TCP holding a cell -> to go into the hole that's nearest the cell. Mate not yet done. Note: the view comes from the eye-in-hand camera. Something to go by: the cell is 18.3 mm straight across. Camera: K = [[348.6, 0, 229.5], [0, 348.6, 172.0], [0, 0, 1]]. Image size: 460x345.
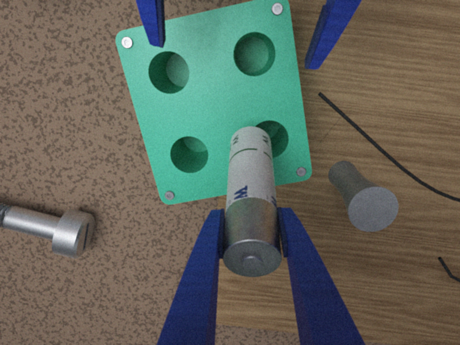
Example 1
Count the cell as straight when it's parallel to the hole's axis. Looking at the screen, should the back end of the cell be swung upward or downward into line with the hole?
upward
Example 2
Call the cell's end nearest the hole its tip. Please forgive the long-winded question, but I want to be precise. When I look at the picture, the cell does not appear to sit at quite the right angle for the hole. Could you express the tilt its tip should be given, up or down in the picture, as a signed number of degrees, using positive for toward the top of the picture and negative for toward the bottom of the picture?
-20°
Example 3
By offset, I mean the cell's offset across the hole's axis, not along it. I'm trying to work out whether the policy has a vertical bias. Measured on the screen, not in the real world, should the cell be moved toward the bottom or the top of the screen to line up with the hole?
Bottom
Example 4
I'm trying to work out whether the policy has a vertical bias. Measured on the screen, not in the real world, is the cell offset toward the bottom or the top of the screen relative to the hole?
Top
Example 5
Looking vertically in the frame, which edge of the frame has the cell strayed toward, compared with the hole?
The top edge
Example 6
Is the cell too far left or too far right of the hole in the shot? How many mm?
Left, 9.4 mm
